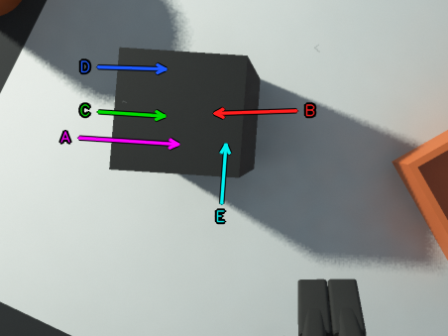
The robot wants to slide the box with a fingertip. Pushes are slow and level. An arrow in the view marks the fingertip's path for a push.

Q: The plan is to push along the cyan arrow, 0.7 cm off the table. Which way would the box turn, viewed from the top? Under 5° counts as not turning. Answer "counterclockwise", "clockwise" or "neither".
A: counterclockwise
